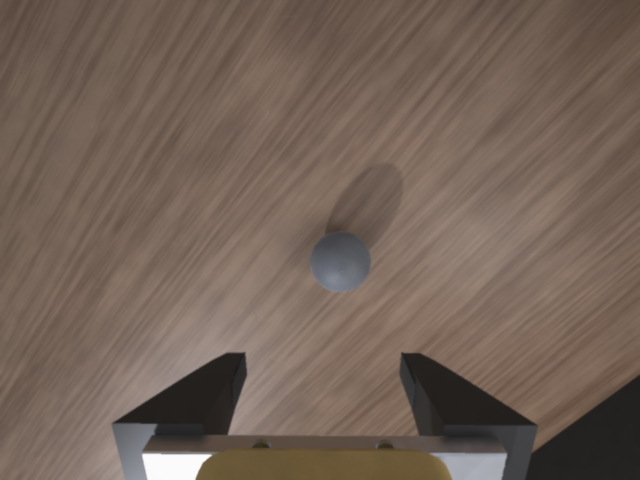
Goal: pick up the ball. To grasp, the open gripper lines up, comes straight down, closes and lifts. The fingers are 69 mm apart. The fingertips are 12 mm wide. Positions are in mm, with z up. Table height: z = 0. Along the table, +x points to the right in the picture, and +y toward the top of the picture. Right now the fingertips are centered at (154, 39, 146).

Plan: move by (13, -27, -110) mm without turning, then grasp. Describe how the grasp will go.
The fingers miss it, and close on air.
